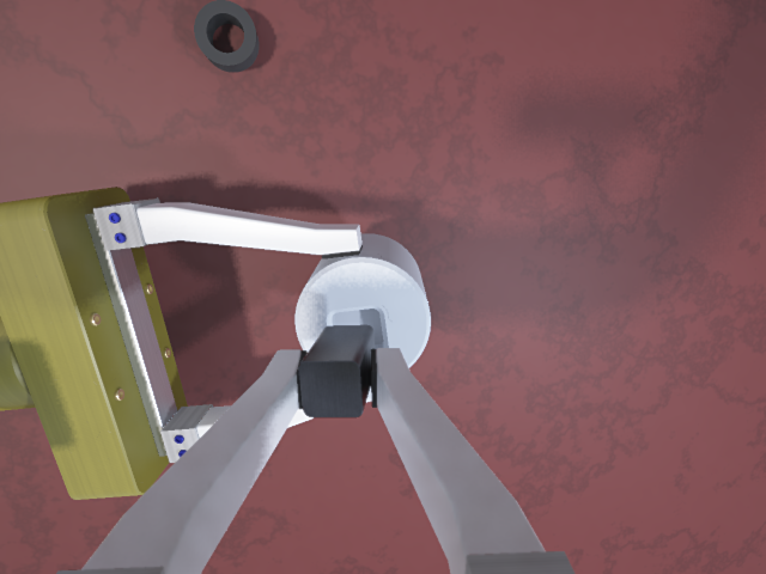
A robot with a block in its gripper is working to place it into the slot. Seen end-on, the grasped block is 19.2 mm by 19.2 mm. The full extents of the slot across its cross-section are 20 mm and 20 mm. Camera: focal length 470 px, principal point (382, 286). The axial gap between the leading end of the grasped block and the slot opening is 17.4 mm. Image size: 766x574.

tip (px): (349, 349)
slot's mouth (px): (357, 334)
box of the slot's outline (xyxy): [330, 309, 384, 359]
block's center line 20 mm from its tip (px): (339, 371)
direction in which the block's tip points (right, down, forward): [0.11, -0.25, 0.96]
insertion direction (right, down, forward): [0.01, -0.29, 0.96]
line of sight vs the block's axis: 24.6 degrees
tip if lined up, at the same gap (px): (355, 352)
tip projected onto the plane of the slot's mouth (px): (353, 331)

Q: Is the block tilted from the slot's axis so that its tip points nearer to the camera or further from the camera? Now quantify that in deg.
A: 0.8 degrees further

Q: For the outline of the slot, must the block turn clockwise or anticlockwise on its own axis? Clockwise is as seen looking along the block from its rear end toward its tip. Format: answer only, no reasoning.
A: anticlockwise

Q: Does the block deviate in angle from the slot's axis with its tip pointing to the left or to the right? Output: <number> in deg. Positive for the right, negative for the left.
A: 6.1
